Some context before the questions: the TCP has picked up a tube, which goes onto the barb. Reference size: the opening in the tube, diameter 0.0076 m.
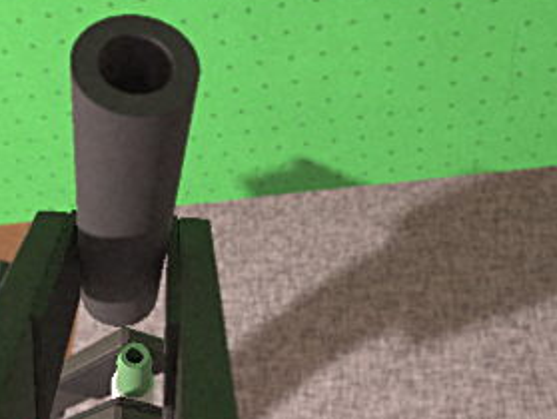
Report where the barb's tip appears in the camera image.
(134, 355)
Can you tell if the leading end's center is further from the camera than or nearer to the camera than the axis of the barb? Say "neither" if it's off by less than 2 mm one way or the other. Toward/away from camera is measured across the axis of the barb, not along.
neither
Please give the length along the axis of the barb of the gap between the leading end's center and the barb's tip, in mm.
26.6 mm
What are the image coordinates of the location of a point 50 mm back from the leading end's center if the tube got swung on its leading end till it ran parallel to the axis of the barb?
(114, 69)
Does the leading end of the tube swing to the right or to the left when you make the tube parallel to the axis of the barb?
right
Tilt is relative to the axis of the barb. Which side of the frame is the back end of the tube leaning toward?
Right
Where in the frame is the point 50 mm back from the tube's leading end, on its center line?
(133, 95)
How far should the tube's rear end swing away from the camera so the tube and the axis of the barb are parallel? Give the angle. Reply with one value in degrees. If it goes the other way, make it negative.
4
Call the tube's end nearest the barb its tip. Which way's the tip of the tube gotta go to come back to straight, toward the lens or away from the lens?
Toward
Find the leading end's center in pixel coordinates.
(119, 292)
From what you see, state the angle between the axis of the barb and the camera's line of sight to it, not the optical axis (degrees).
23°
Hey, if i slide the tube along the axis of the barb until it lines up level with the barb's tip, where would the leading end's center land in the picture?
(121, 354)
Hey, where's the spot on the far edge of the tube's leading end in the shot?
(119, 257)
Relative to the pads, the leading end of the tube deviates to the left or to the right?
left
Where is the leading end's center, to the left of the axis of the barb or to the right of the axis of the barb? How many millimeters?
left, 2.7 mm
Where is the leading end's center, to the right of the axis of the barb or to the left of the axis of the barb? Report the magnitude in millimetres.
left, 2.7 mm
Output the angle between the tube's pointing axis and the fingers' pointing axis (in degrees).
50°
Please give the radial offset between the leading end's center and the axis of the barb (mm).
2.7 mm
